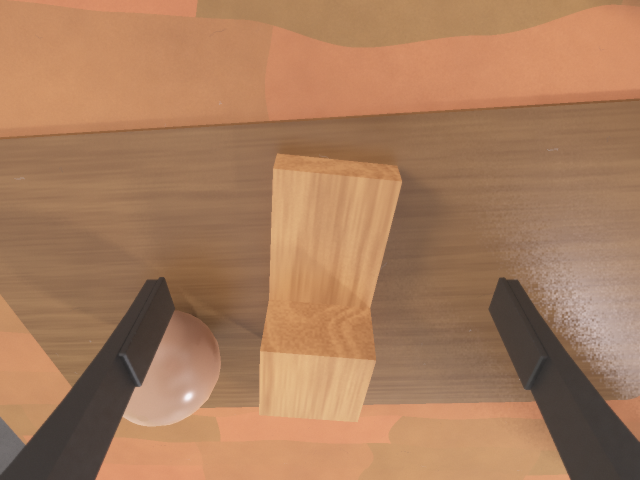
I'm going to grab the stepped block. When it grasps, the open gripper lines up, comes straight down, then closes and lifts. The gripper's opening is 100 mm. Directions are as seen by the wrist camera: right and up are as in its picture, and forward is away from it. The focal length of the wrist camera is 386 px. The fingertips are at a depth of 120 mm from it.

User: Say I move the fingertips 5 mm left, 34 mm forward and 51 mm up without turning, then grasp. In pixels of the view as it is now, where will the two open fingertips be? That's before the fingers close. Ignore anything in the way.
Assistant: [191, 153] and [441, 151]

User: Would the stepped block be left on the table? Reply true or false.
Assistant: true
